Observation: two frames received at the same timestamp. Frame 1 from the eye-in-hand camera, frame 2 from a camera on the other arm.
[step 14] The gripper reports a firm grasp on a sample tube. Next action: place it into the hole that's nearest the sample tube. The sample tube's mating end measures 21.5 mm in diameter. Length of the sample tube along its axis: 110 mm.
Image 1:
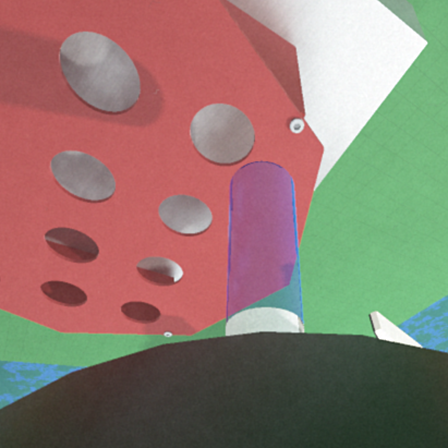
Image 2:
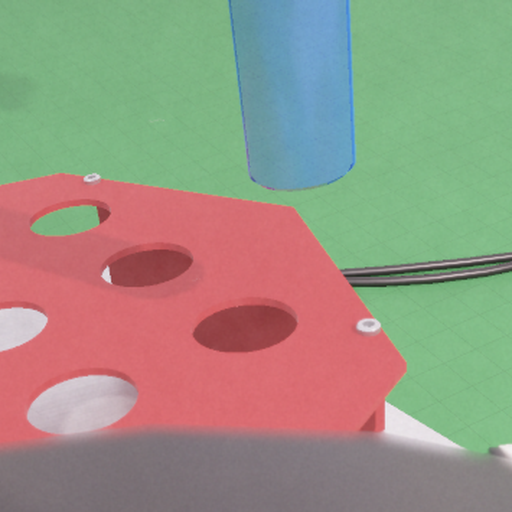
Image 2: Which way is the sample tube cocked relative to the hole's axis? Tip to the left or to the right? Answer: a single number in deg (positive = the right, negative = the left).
2
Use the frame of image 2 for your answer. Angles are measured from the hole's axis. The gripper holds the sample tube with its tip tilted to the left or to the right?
The tip is tilted to the right.
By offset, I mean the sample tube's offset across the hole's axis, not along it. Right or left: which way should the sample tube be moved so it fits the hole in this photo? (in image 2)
left
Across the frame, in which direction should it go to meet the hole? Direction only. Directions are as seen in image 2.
left
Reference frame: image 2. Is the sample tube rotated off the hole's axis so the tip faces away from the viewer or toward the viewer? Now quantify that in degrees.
Away, 1°
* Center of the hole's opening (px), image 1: [222, 137]
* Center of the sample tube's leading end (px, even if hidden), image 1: [262, 187]
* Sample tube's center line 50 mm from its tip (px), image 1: [264, 315]
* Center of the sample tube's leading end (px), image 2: [301, 170]
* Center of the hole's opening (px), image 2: [244, 323]
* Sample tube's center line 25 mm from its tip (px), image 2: [291, 37]
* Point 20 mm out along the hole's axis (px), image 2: [236, 242]
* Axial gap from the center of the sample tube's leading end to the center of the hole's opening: 34.4 mm
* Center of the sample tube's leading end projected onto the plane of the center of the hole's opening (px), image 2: [308, 320]
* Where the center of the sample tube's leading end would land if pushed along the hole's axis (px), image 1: [258, 123]
